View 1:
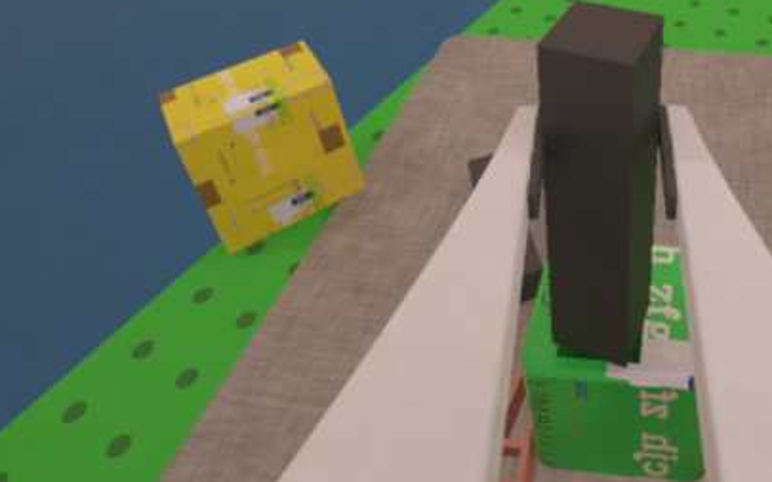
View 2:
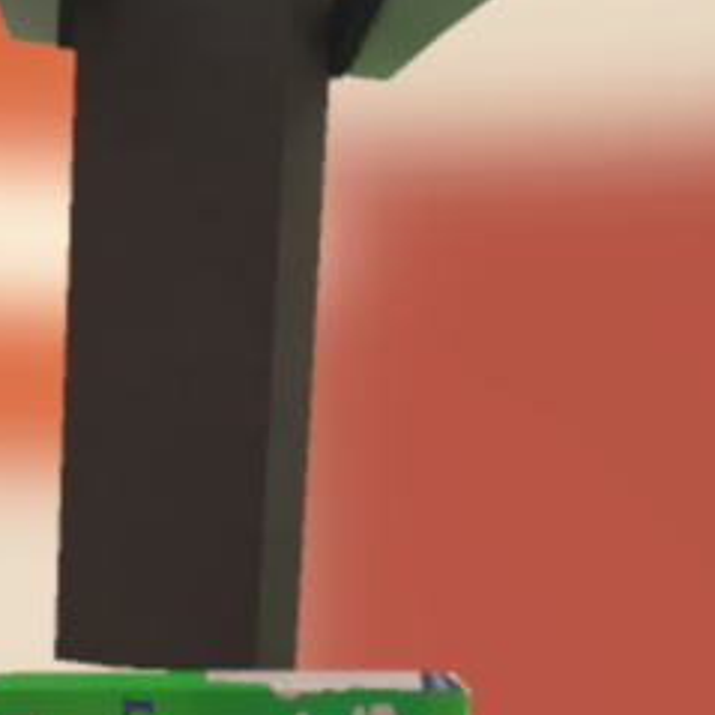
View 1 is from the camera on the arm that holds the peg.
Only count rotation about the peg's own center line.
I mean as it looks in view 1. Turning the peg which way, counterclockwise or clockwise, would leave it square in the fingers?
counterclockwise
